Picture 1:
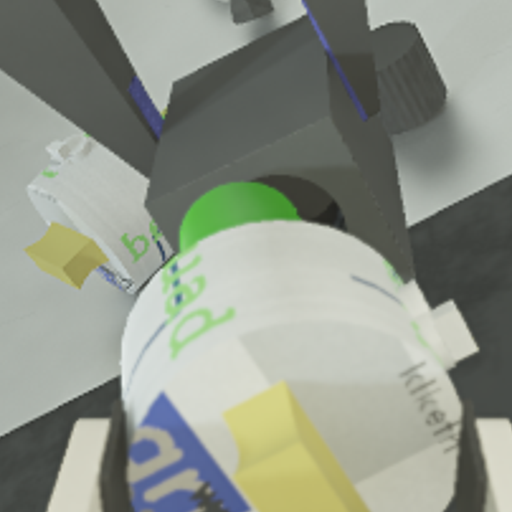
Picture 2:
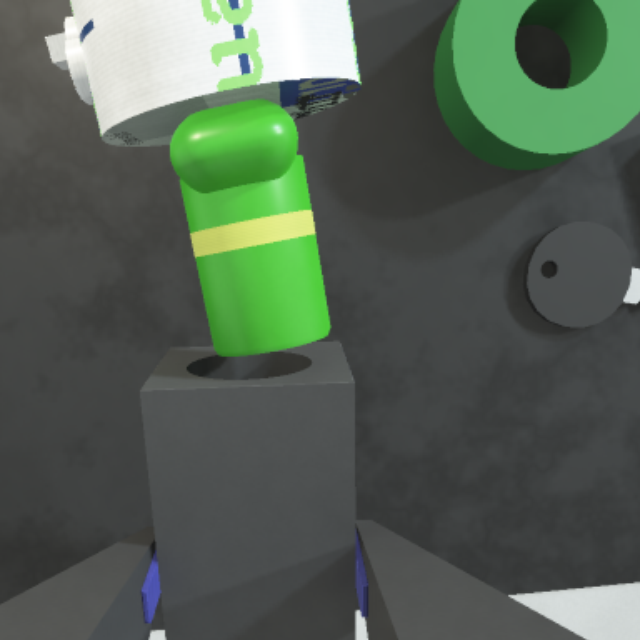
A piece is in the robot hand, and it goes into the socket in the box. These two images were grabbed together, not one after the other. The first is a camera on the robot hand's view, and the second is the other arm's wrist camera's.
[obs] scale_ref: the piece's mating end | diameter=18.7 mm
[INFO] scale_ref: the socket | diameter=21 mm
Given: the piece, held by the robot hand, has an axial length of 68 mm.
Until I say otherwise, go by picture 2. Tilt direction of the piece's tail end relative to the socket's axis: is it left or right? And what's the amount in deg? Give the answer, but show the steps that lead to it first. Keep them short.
Tip at (273, 343)
30 mm back along its center line: (236, 144)
If it were straight, that would be at (264, 139)
The difference has a component of 28.4 px left
At about 6.8 px/mm, that's 28.4 / 6.8 = 4.2 mm
Its tail end leans asin(4.2 / 30) = 8° that way, so its tip points right
Answer: Left, 8°
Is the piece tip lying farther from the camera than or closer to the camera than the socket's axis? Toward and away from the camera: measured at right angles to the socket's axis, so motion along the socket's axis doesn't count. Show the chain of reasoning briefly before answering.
Picture 2: tip at (273, 343), socket at (249, 364)
Picture 1: tip at (240, 235), socket at (280, 236)
Let g be the gap along the axis, d the offset away from picture 2's camera, and s the offset to the right in picture 2
s ≈ 4.0 mm
In picture 2 it looks 3.1 mm out along the axis: 0.98 g + 0.22 d = 3.1
In picture 1 it looks 0.1 mm out along the axis: 0.47 g + 0.76 d + 0.45 s = 0.1
Solving: g = 4.3 mm, d = -4.9 mm
Answer: Closer
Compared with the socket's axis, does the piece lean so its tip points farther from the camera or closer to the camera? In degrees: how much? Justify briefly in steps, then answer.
If it were straight, the piece would be seen about 79° from end-on
It's seen about 83° from end-on
Its tail end leans 83 - 79 = 4° farther from the camera, so its tip points closer to the camera
Answer: Closer, 4°
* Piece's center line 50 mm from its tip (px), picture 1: (290, 429)
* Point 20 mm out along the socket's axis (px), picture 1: (278, 301)
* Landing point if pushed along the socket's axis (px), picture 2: (274, 370)
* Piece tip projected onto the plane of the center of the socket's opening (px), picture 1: (241, 222)
